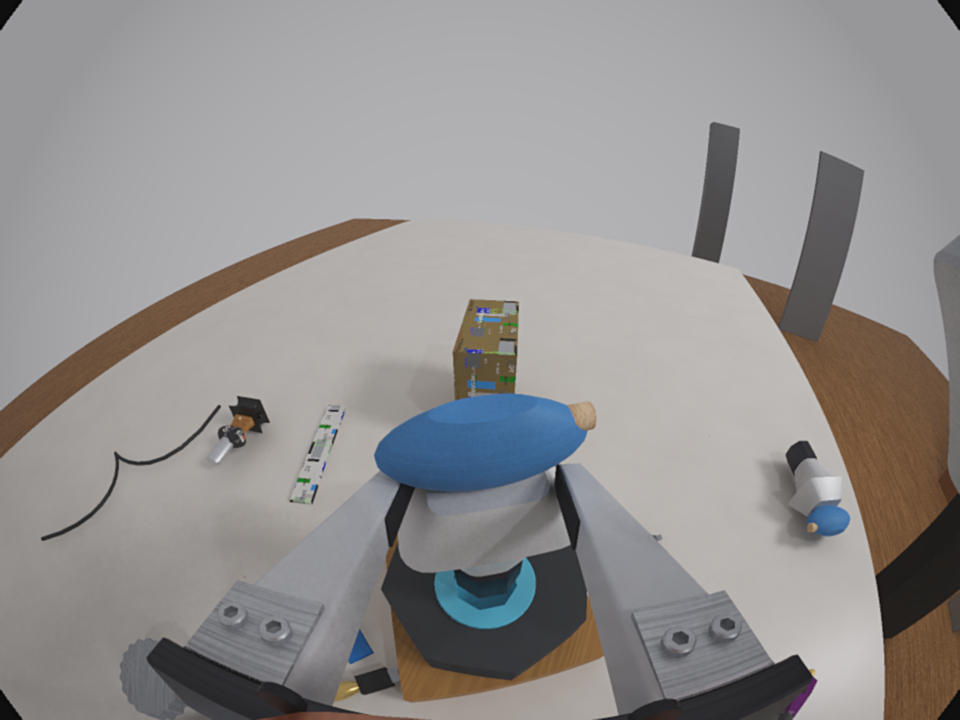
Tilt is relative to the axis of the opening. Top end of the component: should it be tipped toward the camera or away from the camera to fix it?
away
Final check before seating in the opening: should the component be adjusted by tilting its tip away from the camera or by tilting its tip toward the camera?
It should be adjusted by tilting its tip 2° toward the camera.
